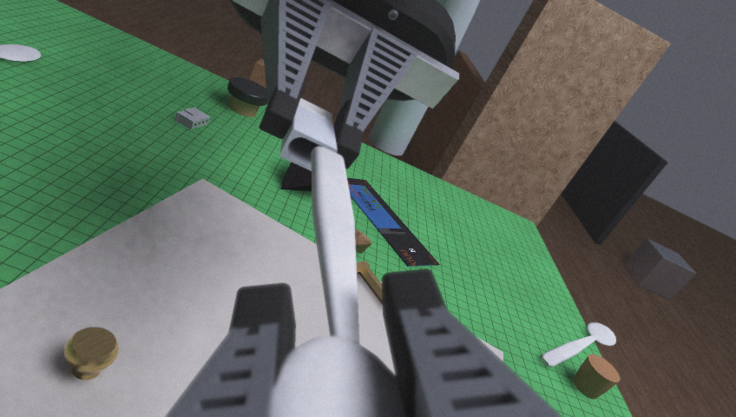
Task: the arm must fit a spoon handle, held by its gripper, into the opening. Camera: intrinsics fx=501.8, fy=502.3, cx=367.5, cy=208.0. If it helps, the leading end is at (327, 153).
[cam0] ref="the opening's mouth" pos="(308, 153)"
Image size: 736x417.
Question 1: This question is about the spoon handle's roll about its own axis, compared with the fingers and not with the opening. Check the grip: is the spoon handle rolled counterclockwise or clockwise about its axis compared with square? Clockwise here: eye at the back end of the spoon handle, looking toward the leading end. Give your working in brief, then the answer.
Across its leading end, its midline runs from (318, 149) to (336, 157)
Square in the fingers, that would run from (317, 154) to (337, 152)
So it's rolled about 30° clockwise
Answer: Clockwise
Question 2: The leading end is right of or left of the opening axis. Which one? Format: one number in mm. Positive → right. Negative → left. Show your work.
Leading end at (327, 153), opening at (308, 153)
Gap along the axis ≈ 8.1 mm
Pushed straight in, it lands at (326, 146)
Its miss has a component of 18.2 px right
Scale that way ≈ 2.66 px/mm
Offset = 18.2 / 2.66 = 6.8 mm
Answer: 6.8
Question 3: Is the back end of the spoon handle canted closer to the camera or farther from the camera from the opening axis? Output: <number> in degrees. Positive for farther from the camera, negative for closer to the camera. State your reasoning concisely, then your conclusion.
Leading end at (327, 153)
50 mm back along its center line: (333, 216)
If it were straight, that would be at (333, 217)
The difference has a component of 0.1 px closer to the camera
At about 3.24 px/mm, that's 0.1 / 3.24 = 0.0 mm
Its back end leans asin(0.0 / 50) = 0° that way
Answer: 0
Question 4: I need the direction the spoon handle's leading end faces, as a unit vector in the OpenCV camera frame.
[-0.11, -0.44, 0.89]
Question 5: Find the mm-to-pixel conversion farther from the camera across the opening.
2.5
